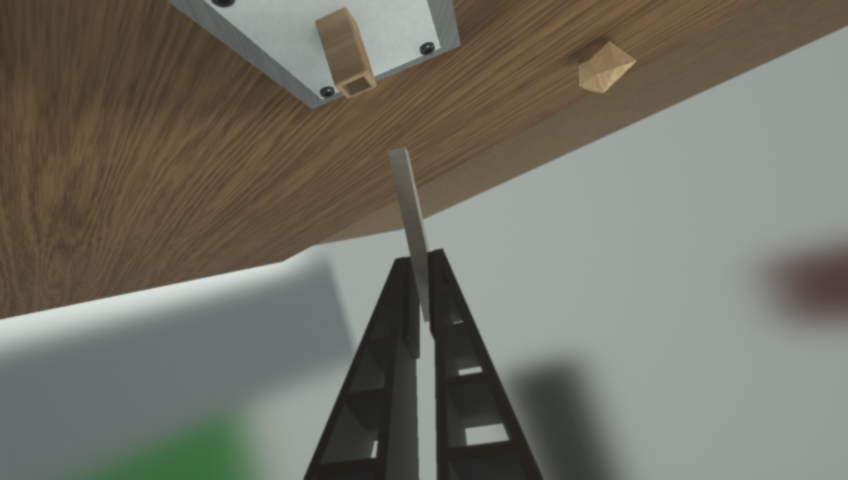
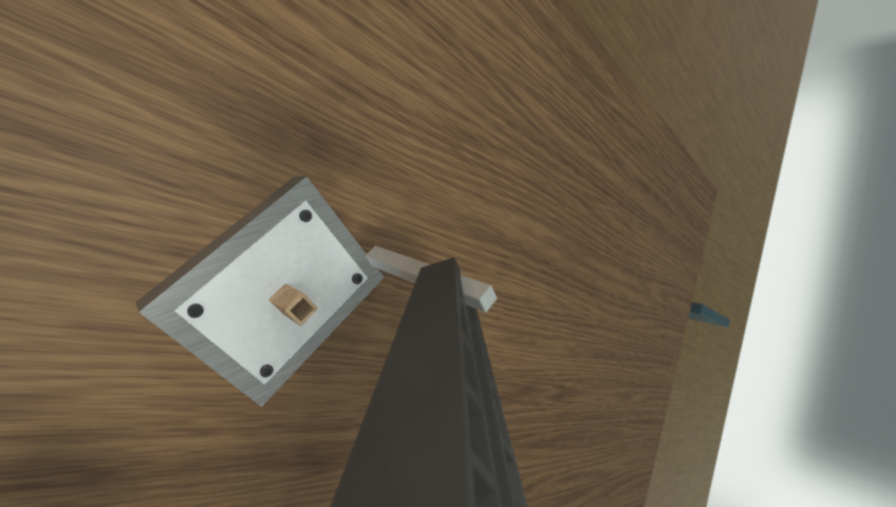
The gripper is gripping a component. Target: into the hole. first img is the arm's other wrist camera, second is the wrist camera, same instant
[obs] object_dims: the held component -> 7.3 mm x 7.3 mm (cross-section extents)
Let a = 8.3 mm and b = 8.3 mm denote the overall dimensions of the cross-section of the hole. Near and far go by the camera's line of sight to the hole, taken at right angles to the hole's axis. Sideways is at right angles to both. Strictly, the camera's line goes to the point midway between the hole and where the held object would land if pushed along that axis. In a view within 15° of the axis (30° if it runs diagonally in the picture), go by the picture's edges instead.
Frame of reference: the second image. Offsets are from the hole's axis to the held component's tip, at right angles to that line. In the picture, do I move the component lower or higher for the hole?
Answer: Move it lower in the picture.
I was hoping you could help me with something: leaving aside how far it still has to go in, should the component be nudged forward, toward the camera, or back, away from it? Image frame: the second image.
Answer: forward
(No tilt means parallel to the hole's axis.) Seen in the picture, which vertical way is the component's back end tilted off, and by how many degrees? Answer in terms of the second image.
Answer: Down, 3°
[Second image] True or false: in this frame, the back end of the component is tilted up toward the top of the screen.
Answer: False
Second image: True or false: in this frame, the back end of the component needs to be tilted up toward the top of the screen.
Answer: True
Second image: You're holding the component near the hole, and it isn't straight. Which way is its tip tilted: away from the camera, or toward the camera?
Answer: toward
